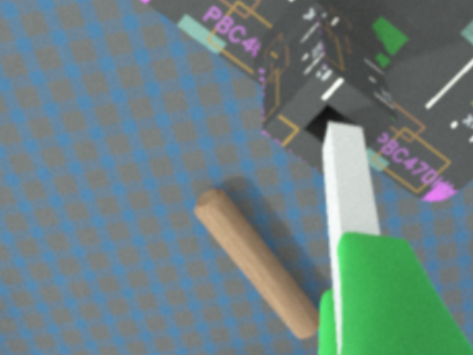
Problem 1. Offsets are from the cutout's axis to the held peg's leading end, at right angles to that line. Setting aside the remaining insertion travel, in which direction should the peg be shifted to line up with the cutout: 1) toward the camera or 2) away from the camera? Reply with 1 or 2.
1

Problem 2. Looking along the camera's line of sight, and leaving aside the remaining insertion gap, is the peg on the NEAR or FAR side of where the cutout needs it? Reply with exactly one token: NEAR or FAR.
FAR

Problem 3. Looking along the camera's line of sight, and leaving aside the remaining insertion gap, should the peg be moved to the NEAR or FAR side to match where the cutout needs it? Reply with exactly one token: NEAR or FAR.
NEAR

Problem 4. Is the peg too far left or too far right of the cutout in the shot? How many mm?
Right, 2 mm

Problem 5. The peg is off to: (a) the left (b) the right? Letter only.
b

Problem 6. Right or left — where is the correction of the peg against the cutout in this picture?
Left

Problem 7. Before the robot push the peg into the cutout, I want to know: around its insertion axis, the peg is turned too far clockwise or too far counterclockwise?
Too far counterclockwise

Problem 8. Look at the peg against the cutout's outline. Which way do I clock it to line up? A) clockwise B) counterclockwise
A

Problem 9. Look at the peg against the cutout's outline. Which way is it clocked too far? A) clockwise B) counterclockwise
B
